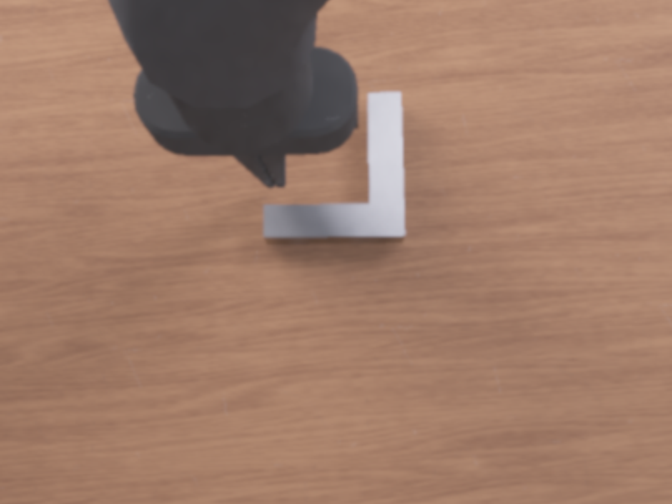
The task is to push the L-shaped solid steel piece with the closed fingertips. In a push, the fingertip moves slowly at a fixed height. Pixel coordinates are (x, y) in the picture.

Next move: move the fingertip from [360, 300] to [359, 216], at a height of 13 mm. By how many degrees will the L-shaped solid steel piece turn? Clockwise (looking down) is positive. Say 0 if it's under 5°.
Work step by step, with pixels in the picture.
In the picture, it goes mostly up.
The center of mass is at [358, 190].
The push's line passes through the center of mass.
Pushing up, through the center of mass, slides it with almost no turn.
Answer: 0
